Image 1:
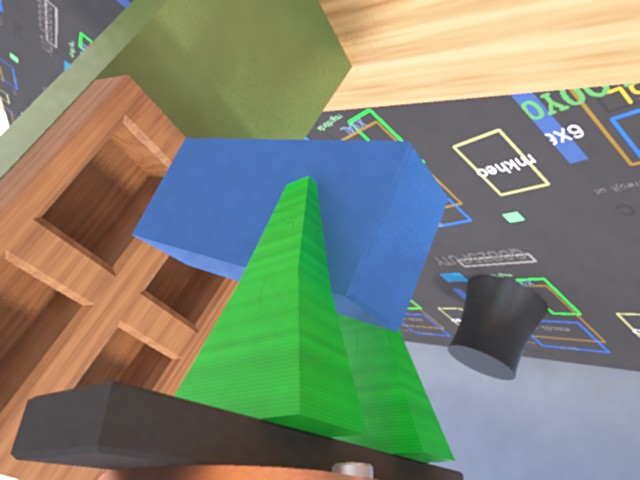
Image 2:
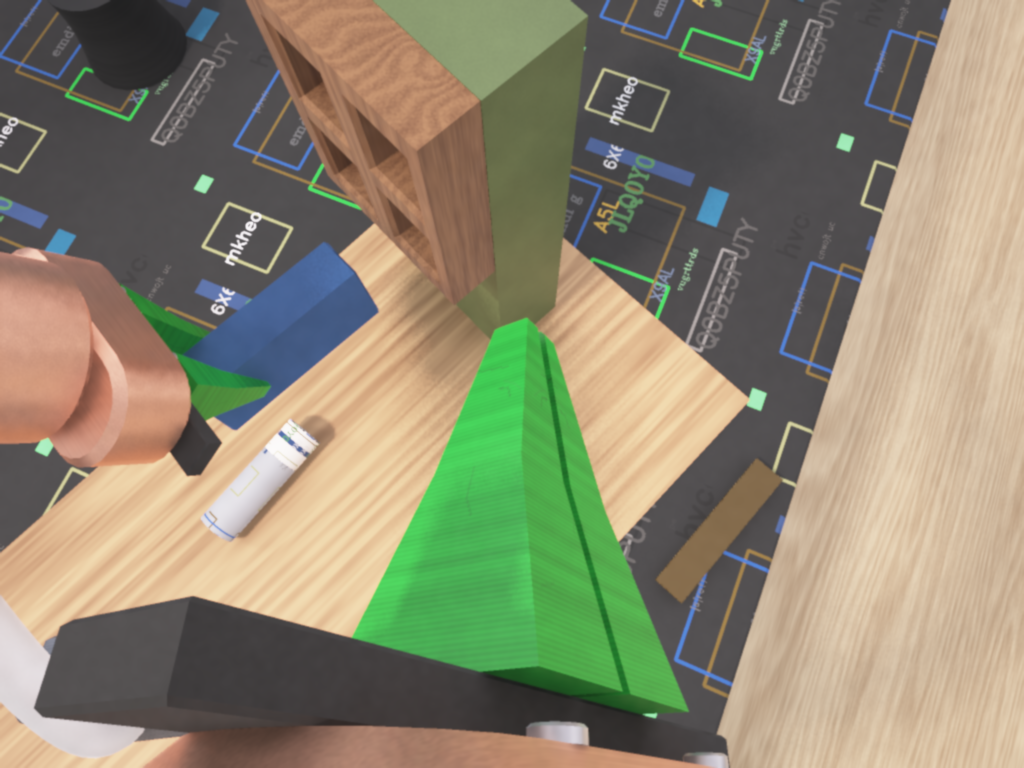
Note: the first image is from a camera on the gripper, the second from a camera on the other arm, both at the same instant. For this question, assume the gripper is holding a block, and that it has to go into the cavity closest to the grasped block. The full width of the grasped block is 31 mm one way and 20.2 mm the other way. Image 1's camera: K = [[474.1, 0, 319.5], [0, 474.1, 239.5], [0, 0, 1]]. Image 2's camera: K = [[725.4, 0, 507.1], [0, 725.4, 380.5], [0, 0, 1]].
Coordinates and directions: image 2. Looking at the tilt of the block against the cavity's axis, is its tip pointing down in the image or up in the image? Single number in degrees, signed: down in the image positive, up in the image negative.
0

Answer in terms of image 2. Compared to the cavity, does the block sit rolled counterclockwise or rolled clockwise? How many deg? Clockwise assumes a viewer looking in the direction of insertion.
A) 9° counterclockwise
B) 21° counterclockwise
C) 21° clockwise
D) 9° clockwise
A

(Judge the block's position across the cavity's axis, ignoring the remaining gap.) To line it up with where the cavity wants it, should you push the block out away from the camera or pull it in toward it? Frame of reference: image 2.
Pull in

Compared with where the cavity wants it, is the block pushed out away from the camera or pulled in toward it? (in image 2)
Pushed out
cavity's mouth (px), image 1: (120, 196)
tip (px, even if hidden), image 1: (184, 202)
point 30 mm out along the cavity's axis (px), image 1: (171, 206)
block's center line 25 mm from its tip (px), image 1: (238, 212)
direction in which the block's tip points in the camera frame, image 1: [-0.74, -0.15, 0.65]
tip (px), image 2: (354, 277)
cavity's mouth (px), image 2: (410, 238)
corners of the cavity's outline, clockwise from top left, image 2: (379, 191), (426, 238), (437, 280), (396, 238)
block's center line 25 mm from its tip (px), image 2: (304, 317)
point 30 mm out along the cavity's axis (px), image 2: (351, 286)
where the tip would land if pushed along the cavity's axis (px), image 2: (404, 236)
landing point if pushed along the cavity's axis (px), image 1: (140, 195)

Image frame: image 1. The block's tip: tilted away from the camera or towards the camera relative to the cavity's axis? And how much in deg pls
0°
